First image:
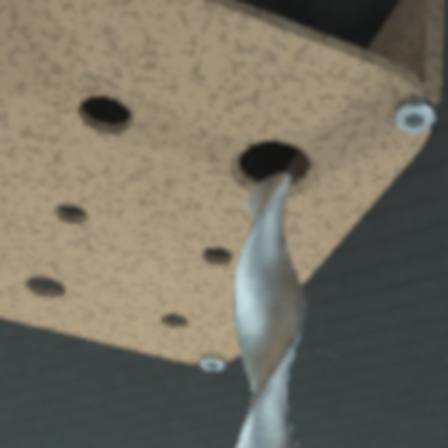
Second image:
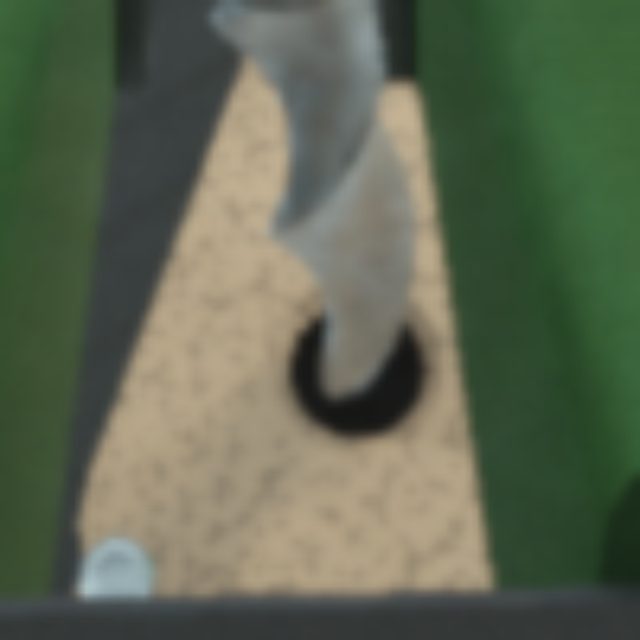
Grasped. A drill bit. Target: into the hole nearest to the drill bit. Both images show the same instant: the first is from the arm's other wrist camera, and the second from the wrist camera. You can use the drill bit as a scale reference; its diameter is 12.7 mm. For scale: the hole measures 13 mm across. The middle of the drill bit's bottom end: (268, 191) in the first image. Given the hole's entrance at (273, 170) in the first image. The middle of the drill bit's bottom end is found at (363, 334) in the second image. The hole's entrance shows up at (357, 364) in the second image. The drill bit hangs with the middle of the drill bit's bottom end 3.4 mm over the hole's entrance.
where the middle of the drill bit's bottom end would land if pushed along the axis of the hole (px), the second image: (363, 348)
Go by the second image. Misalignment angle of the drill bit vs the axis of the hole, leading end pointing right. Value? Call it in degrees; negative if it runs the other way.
+5
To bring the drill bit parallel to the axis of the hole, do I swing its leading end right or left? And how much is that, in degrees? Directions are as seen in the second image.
left, 5°
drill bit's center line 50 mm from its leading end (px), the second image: (305, 39)
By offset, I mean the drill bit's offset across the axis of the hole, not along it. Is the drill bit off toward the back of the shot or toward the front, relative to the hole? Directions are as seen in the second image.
Toward the back
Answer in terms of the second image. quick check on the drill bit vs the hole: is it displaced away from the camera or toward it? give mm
away from the camera, 1.5 mm
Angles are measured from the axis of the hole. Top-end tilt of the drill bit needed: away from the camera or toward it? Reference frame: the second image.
The top end needs tilting 4° toward the camera.
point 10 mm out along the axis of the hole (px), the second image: (357, 323)
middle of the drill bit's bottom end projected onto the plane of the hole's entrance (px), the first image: (269, 175)
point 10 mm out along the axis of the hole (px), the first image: (269, 220)
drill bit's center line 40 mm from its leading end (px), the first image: (270, 408)
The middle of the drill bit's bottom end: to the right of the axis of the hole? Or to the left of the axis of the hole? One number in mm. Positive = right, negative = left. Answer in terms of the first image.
-0.6
